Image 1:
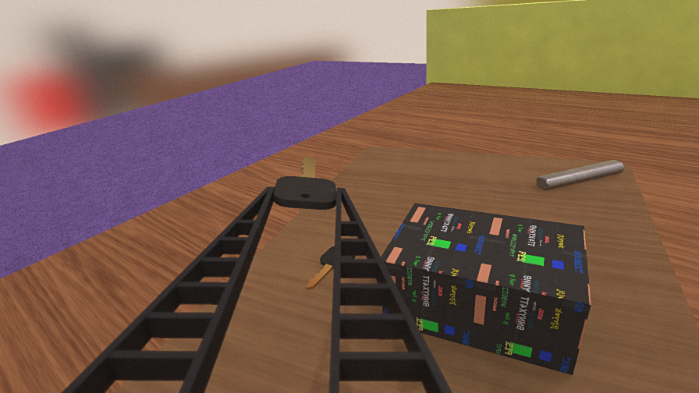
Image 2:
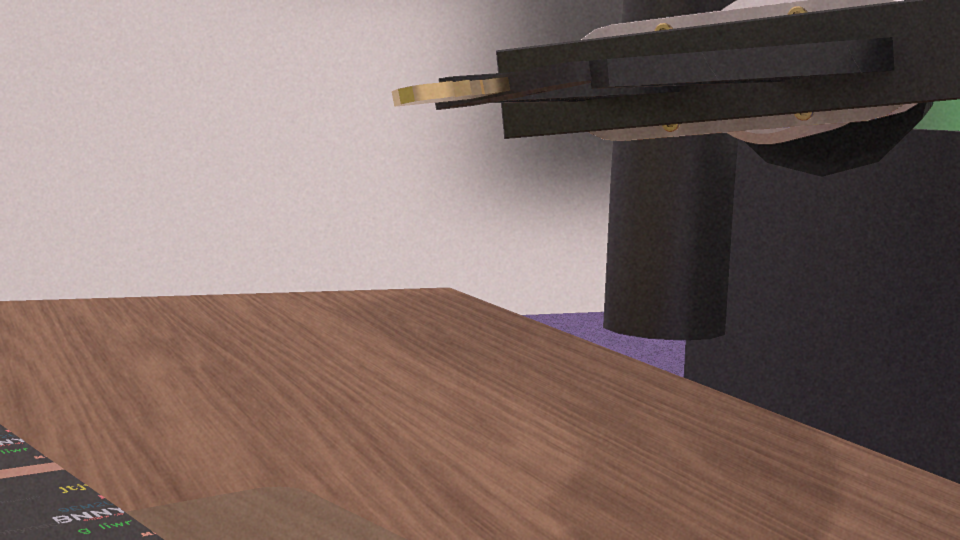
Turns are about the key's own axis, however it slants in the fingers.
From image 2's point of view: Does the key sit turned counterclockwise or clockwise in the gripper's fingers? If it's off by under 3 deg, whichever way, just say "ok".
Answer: Counterclockwise
